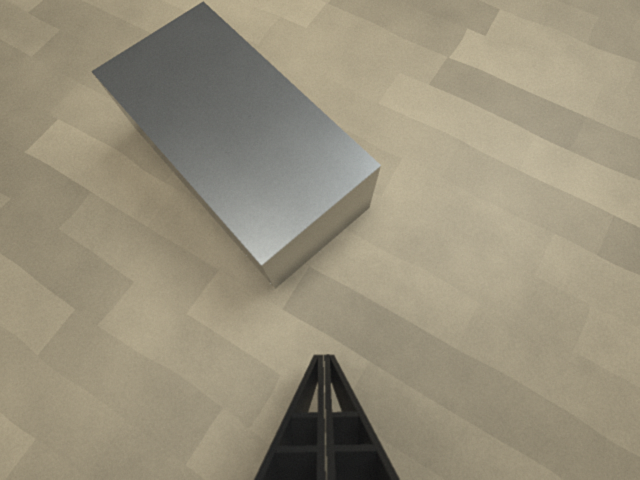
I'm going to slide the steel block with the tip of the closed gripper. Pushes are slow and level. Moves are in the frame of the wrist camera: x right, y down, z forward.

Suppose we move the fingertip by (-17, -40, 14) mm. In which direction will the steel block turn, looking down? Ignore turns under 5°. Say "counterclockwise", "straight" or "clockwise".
straight
